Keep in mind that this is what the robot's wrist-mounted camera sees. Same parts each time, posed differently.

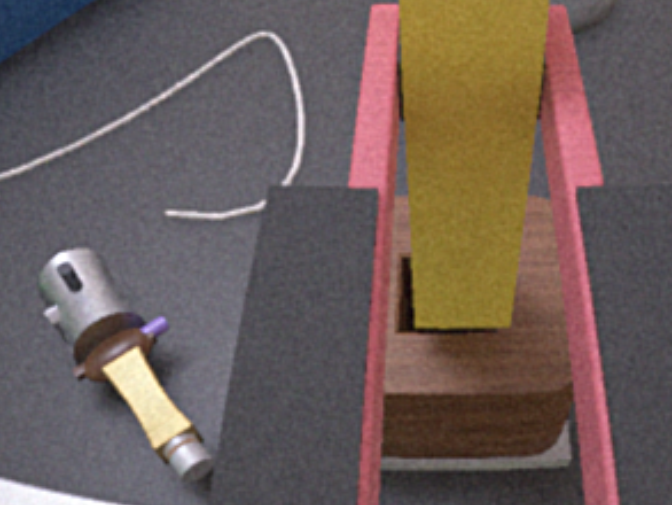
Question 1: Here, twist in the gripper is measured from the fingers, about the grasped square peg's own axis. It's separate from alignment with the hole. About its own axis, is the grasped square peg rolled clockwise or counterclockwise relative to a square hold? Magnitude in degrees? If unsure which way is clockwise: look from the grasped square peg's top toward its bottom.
0°

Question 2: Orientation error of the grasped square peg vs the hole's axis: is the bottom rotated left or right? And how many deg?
0°

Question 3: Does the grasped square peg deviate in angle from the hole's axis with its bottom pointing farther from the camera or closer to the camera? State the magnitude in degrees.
0°

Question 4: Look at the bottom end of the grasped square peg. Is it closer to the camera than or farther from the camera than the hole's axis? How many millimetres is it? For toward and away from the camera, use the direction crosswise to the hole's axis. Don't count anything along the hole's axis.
5.0 mm closer

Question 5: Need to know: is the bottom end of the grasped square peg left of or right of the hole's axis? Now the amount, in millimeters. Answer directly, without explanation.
4.3 mm right

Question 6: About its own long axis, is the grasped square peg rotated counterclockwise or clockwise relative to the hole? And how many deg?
0°
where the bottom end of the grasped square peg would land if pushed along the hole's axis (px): (461, 307)

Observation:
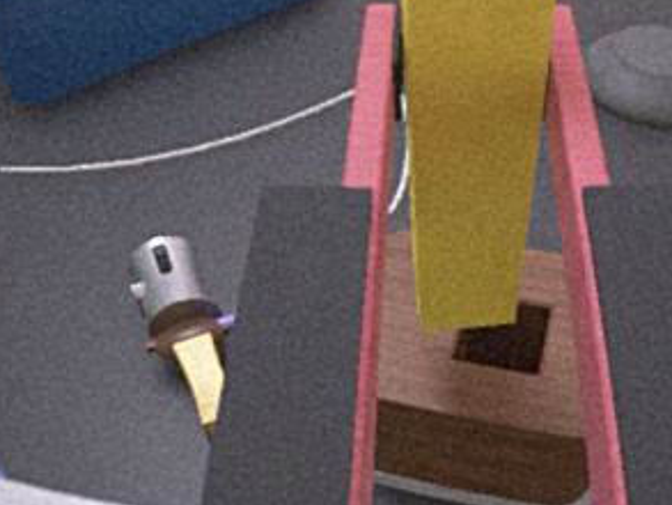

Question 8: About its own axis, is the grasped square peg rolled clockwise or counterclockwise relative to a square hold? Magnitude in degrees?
6° counterclockwise

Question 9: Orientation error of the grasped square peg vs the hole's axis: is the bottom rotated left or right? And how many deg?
1° right

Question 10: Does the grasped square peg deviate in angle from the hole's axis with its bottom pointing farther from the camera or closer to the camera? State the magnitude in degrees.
7° farther

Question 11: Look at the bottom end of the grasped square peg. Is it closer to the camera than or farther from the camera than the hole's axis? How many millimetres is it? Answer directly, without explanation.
7.1 mm closer

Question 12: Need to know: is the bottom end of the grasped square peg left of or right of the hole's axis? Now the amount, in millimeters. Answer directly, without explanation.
12.5 mm left

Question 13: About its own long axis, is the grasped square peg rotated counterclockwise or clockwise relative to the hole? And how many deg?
20° counterclockwise
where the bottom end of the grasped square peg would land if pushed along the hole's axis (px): (457, 346)

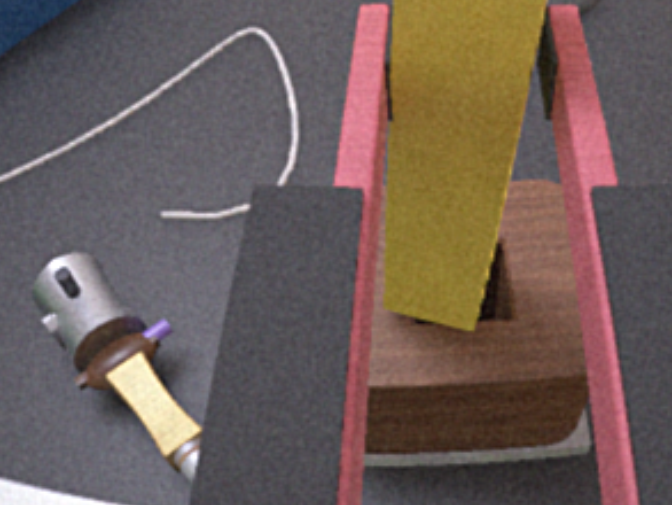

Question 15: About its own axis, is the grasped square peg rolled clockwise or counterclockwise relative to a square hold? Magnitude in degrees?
14° clockwise

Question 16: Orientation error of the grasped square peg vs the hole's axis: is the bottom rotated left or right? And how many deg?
4° left

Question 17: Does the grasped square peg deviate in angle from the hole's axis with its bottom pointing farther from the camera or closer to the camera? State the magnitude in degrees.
1° farther

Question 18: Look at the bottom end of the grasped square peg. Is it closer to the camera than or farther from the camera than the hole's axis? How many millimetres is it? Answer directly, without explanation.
3.5 mm closer

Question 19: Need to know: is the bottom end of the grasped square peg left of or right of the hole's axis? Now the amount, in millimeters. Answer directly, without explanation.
5.7 mm left

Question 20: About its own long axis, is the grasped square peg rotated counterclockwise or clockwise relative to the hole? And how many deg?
17° clockwise
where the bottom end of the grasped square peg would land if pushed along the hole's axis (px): (439, 290)

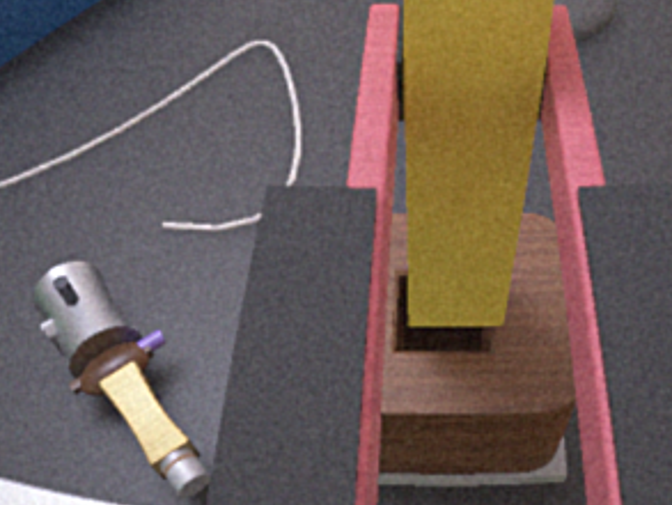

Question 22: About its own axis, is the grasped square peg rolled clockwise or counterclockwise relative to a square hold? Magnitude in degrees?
1° counterclockwise

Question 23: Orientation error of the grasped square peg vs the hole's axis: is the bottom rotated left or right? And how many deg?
1° left

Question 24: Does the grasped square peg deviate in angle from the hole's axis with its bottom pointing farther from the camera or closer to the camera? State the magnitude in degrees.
0°

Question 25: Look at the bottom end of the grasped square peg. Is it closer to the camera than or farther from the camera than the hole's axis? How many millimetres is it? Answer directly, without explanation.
0.1 mm closer

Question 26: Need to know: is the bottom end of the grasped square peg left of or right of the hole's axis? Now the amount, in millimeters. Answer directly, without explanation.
3.0 mm right

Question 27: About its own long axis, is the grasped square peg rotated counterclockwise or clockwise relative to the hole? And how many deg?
1° counterclockwise
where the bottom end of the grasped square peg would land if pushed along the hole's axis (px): (454, 311)
